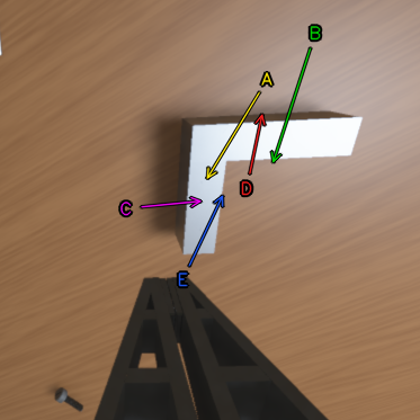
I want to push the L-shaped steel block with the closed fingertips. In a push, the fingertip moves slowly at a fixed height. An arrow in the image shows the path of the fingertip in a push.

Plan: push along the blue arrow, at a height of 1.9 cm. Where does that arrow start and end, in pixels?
From [189, 265] to [222, 196]

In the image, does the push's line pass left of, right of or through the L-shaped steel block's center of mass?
Through it

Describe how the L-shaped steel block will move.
It slides along with almost no turn.
